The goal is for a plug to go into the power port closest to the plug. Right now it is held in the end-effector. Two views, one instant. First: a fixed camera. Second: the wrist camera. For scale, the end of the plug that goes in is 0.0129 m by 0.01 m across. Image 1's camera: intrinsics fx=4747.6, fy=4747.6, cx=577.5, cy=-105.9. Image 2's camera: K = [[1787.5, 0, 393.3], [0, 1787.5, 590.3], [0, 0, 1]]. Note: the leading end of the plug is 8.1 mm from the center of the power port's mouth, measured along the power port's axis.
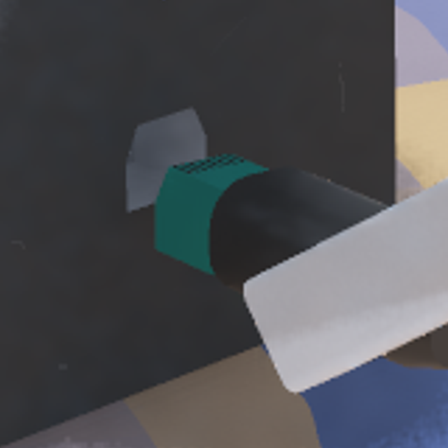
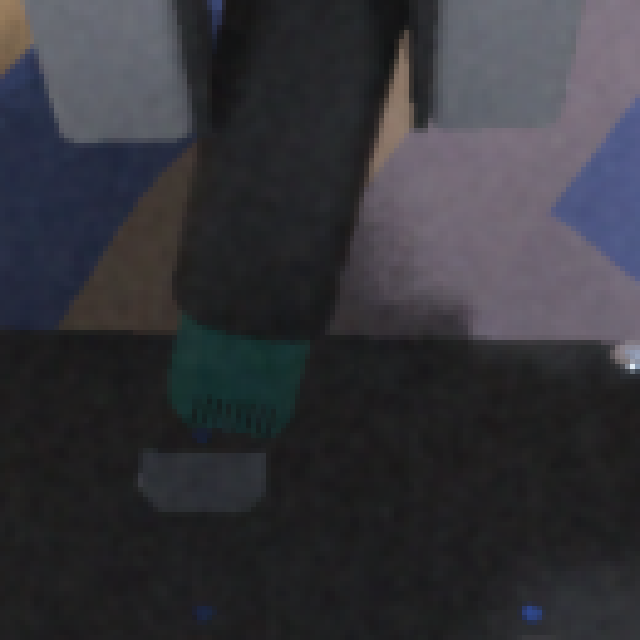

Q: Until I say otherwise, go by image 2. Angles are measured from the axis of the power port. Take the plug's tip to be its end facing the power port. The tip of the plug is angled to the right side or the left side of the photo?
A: It is angled to the left side.

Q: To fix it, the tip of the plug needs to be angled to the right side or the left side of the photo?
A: It needs to be angled to the right side.

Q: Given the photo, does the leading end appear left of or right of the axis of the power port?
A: right

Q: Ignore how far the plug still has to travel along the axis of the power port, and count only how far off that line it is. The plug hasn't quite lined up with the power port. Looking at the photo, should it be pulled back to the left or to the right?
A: It should be pulled back to the left.

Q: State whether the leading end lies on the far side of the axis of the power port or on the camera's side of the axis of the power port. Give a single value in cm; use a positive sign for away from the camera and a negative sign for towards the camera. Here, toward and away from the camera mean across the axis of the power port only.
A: 0.3
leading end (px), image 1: [197, 198]
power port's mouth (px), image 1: [166, 157]
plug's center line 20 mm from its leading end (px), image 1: [299, 242]
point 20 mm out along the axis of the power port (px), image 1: [285, 193]
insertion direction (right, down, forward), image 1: [-0.76, -0.18, 0.62]
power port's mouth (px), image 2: [202, 481]
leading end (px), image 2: [230, 405]
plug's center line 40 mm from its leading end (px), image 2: [306, 48]
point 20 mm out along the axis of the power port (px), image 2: [204, 321]
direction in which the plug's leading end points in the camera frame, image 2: [-0.23, 0.74, 0.63]
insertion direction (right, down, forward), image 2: [-0.08, 0.75, 0.65]
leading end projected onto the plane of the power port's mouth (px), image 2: [228, 466]
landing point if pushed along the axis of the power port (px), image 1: [150, 183]

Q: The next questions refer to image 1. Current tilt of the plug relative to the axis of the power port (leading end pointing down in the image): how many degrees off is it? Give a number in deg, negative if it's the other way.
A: -4

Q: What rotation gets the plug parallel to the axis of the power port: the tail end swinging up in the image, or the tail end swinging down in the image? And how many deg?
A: up, 4°

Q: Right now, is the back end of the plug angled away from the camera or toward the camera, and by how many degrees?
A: Toward the camera, 8 degrees

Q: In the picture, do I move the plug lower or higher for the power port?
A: Move it higher in the picture.
